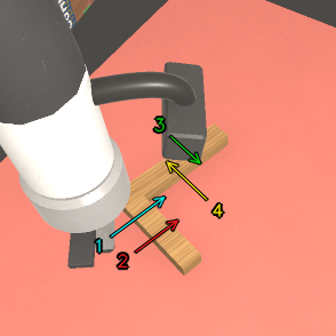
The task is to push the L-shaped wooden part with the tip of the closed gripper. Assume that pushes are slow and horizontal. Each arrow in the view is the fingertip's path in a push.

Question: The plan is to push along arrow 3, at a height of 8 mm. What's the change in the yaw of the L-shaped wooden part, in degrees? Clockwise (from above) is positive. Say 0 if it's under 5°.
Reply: 21
